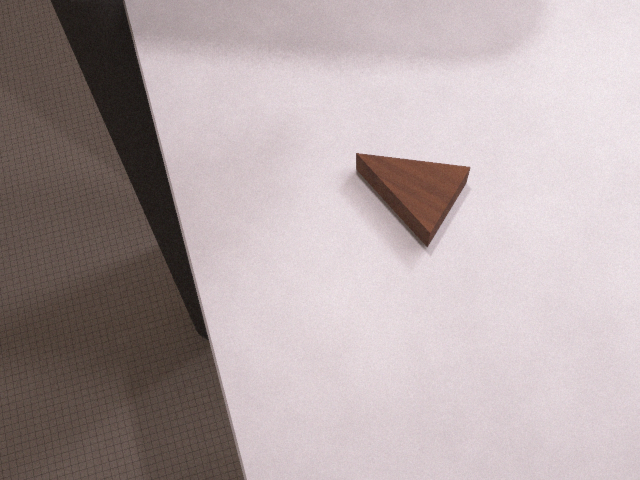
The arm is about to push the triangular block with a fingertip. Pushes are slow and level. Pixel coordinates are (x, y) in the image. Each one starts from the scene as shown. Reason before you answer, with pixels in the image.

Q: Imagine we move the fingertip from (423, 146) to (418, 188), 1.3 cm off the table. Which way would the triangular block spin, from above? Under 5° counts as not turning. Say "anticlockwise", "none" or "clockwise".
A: Center of mass: (417, 191)
Looking along the push, its line passes 0.1 cm left of the center of mass.
That leaves almost no lever to turn it.
Answer: none

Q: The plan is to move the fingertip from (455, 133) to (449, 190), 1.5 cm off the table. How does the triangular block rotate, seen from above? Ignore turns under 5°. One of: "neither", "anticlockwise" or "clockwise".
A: Center of mass: (417, 191)
Looking along the push, its line passes 2.6 cm left of the center of mass.
Pushing on the left turns it clockwise.
Answer: clockwise

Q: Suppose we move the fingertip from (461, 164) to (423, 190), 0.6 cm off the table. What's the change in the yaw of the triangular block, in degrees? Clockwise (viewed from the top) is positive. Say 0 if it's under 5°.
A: Center of mass: (417, 191)
The line of the push goes through the center of mass.
The fingertip meets that side 44° from head-on, so it slides along it, and the force ends up left of the center of mass.
That turns it clockwise.
Answer: 15

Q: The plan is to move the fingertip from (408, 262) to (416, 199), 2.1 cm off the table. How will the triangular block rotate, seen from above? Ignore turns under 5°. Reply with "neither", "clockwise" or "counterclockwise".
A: Center of mass: (417, 191)
The line of the push goes through the center of mass.
The fingertip meets that side 44° from head-on, so it slides along it, and the force ends up right of the center of mass.
That turns it counterclockwise.
Answer: counterclockwise

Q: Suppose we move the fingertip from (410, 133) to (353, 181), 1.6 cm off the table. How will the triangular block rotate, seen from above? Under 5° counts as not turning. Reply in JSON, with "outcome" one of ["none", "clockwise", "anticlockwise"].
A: Center of mass: (417, 191)
Looking along the push, its line passes 4.3 cm right of the center of mass.
Pushing on the right turns it counterclockwise.
Answer: {"outcome": "anticlockwise"}

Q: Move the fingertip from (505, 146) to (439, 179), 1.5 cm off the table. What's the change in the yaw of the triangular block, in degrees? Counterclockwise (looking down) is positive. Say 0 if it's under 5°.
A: Center of mass: (417, 191)
Looking along the push, its line passes 0.1 cm left of the center of mass.
The fingertip meets that side 52° from head-on, so it slides along it, and the force ends up left of the center of mass.
That turns it clockwise.
Answer: -17

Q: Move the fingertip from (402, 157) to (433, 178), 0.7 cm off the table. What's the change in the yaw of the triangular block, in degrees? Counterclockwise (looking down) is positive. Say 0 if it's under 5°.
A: Center of mass: (417, 191)
Looking along the push, its line passes 2.2 cm left of the center of mass.
Pushing on the left turns it clockwise.
Answer: -9

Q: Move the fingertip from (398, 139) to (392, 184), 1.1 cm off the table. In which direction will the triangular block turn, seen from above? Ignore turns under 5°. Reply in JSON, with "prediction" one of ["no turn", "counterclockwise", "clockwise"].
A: Center of mass: (417, 191)
Looking along the push, its line passes 2.1 cm right of the center of mass.
Pushing on the right turns it counterclockwise.
Answer: {"prediction": "counterclockwise"}
